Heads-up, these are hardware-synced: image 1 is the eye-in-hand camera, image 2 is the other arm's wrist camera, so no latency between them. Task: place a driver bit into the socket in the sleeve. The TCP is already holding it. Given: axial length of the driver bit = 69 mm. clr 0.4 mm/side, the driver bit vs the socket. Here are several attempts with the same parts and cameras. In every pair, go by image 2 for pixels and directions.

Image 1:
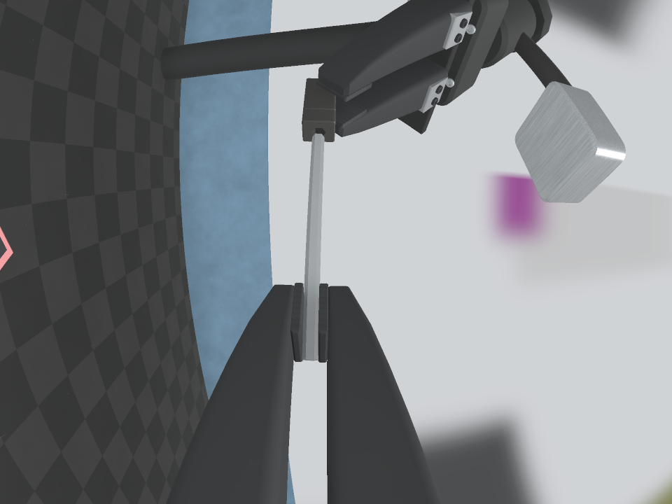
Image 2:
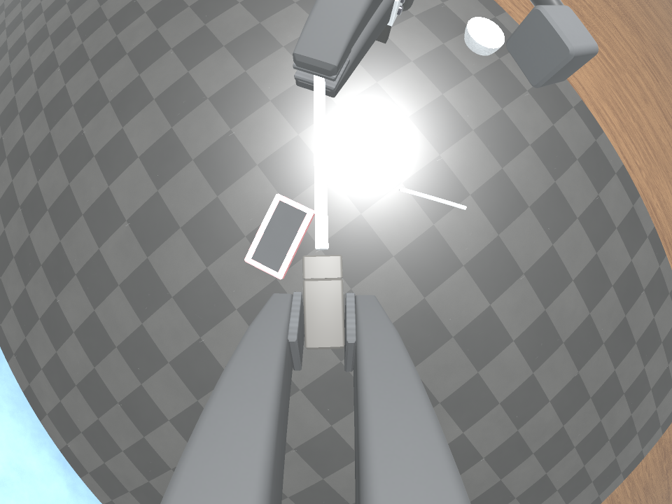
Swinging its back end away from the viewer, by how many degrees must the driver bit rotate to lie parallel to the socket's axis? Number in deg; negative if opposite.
0.0
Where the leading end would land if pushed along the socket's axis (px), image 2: [322, 256]

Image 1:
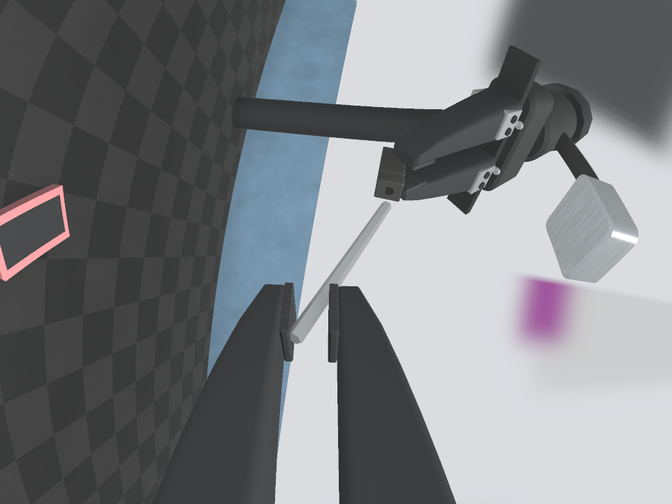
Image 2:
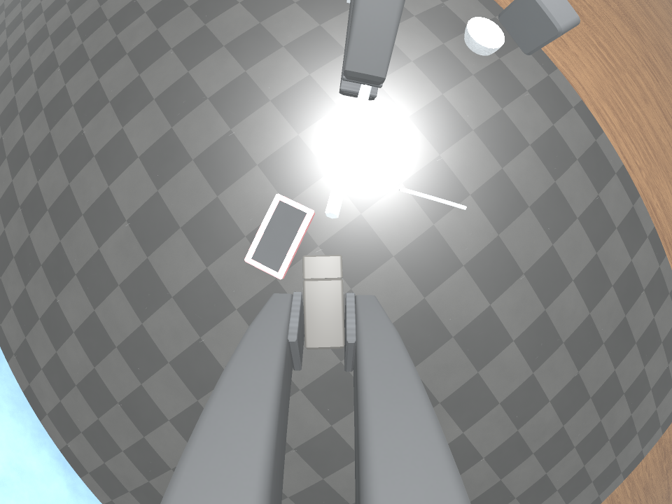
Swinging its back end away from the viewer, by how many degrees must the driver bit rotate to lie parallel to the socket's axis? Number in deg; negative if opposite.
-14.8
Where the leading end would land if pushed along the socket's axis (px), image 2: [332, 256]

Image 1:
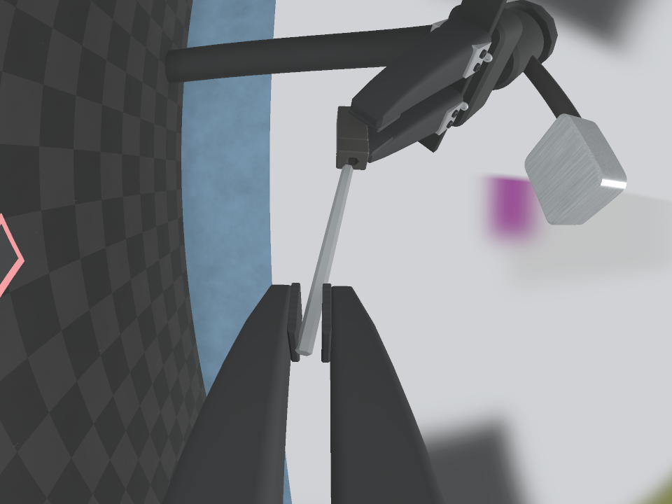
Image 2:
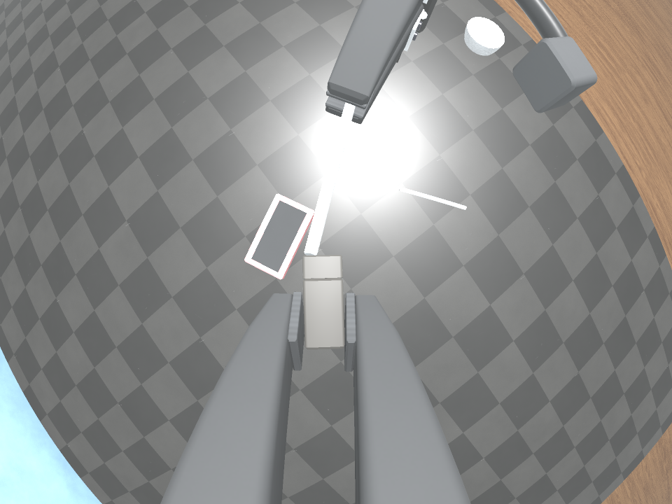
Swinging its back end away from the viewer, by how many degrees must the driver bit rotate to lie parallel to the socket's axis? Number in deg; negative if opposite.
-10.5
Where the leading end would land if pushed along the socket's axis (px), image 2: [310, 257]

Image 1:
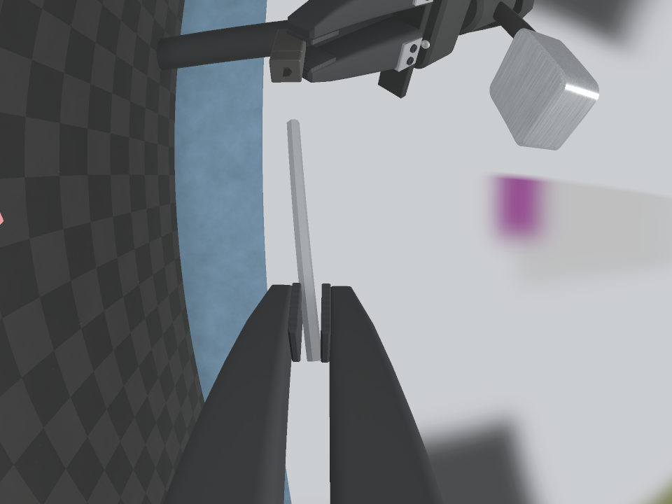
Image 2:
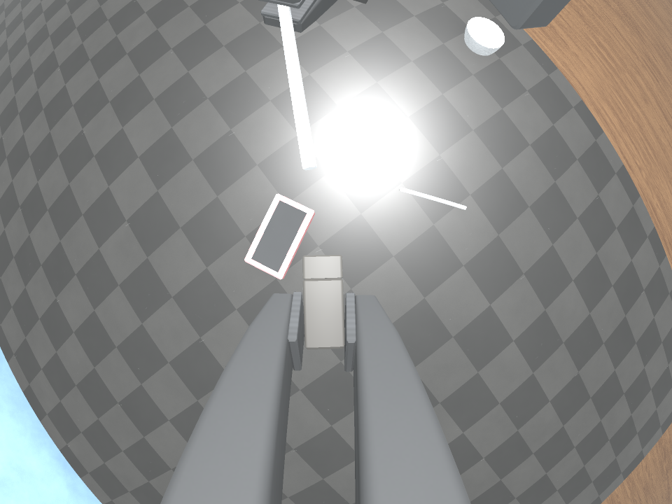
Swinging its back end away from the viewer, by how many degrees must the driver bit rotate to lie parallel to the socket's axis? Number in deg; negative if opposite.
7.3
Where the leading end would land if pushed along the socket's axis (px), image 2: [311, 255]
